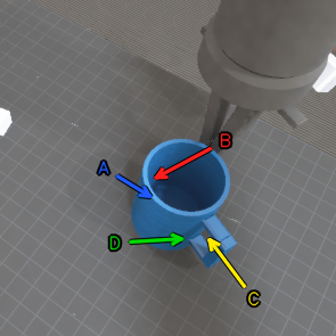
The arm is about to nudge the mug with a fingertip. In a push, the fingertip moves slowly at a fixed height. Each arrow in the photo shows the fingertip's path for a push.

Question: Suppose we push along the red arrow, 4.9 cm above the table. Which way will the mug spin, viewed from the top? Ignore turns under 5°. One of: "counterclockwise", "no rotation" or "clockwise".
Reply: counterclockwise
